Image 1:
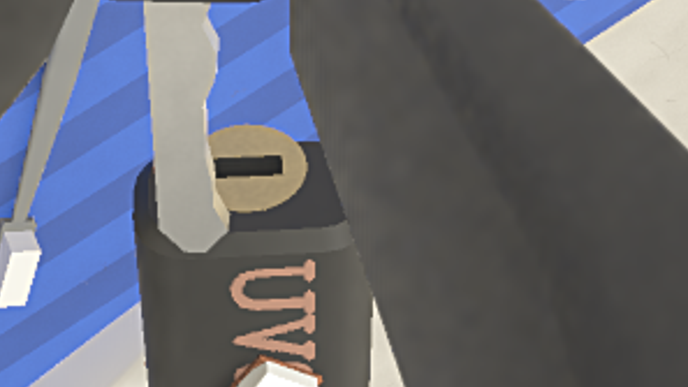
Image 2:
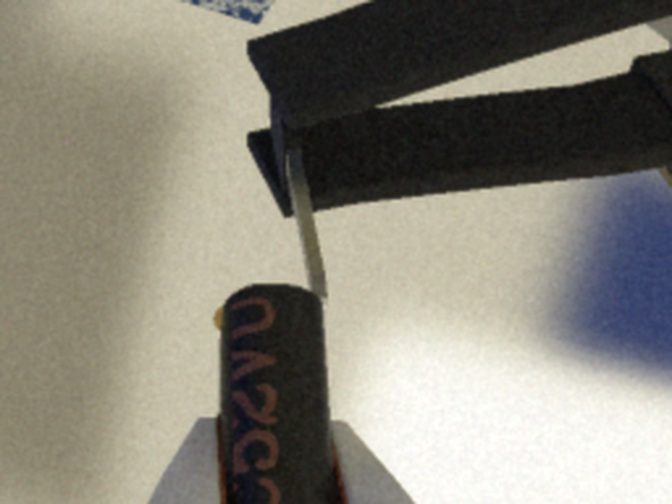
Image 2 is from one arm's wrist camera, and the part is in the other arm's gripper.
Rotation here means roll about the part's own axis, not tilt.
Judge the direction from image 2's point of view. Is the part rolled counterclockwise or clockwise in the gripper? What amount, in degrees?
3° counterclockwise
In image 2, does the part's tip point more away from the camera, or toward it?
Toward
